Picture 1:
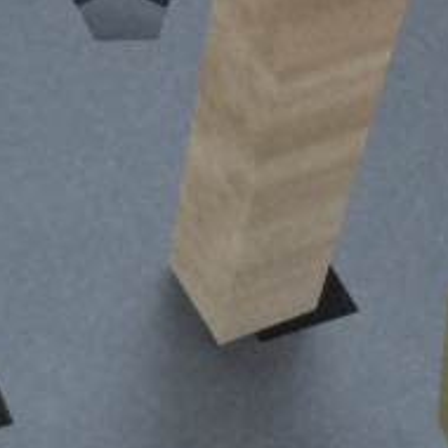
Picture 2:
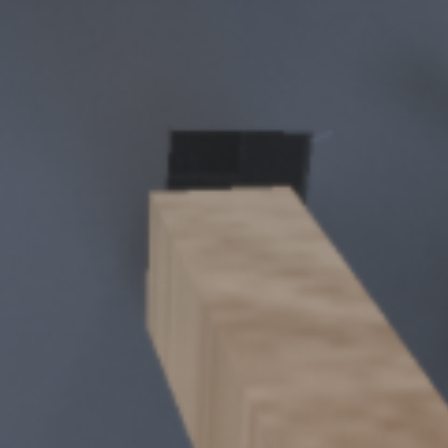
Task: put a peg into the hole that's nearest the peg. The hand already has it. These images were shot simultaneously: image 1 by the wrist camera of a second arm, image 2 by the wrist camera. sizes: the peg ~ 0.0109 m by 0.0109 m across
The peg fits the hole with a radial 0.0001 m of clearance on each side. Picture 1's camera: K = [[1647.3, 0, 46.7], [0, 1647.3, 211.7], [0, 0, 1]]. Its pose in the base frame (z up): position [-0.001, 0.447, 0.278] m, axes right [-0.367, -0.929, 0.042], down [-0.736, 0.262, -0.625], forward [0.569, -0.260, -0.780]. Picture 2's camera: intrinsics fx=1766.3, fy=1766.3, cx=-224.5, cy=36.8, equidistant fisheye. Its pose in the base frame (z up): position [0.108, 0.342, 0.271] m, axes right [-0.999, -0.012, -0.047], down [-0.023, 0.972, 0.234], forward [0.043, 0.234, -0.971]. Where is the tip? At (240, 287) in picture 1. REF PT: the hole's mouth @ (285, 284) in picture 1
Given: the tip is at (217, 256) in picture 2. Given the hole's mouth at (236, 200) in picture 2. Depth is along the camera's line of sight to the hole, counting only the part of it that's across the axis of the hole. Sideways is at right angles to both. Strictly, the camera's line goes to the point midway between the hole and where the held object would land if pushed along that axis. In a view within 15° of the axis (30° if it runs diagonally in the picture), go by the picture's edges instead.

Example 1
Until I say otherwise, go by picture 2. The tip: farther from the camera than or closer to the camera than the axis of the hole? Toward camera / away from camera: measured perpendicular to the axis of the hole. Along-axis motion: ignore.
Farther
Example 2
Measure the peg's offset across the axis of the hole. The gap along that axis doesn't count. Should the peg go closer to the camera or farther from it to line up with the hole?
Closer
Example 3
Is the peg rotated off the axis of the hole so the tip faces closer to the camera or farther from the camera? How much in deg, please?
Farther, 0.1°
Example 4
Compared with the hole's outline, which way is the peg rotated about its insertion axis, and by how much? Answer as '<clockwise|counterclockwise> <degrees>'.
counterclockwise 3.3
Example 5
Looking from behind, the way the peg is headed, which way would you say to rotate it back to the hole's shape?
Clockwise.
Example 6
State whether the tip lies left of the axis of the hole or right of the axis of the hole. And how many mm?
Left, 3.3 mm
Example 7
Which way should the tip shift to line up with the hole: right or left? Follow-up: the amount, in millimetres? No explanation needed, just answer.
Right, 3.3 mm
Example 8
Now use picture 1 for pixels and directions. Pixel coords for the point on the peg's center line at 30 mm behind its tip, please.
(288, 80)
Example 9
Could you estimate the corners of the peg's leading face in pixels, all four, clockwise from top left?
(167, 263), (261, 230), (315, 310), (219, 346)
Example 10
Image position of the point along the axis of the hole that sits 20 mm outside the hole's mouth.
(319, 154)
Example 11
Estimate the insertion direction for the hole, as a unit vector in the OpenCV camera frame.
[-0.04, 0.62, 0.78]
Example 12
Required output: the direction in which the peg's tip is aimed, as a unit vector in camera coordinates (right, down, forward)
[-0.04, 0.62, 0.78]
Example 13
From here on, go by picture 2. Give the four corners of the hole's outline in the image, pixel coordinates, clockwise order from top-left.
(170, 129), (313, 132), (298, 269), (159, 268)
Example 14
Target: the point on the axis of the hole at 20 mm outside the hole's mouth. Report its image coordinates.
(296, 299)
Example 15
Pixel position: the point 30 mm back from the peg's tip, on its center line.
(309, 427)
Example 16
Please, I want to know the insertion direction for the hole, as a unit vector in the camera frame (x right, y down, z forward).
[0.05, -0.23, 0.97]
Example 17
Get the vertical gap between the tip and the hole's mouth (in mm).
0.2 mm
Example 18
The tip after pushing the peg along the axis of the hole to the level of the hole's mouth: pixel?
(217, 255)
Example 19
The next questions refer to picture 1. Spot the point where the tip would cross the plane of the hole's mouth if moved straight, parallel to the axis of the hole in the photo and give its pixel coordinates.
(240, 288)
